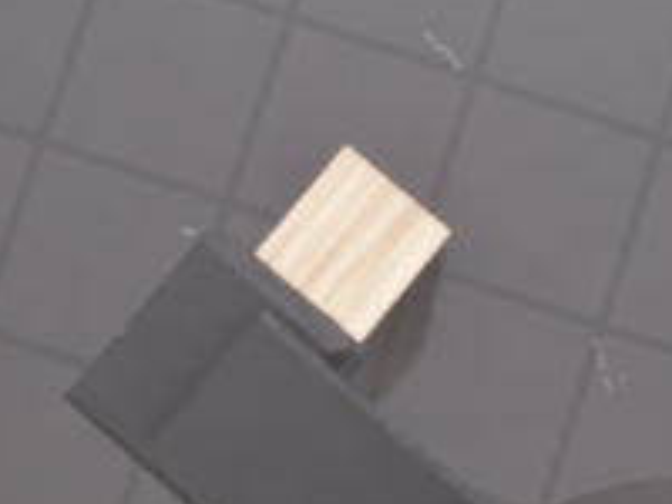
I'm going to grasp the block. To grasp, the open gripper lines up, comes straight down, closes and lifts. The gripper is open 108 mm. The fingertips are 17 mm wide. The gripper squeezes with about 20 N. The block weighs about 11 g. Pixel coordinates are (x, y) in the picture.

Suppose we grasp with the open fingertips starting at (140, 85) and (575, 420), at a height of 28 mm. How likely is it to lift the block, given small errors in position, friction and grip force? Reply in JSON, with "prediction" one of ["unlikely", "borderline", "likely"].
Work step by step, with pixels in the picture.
Way in: clear.
Between the pads: nothing. They close 4 mm short of it.
Answer: {"prediction": "unlikely"}
